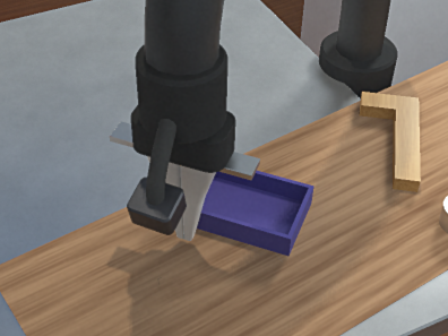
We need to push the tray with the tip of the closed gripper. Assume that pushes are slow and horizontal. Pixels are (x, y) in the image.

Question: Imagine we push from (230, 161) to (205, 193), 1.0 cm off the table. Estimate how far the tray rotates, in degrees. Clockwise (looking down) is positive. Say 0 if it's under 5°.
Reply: -27
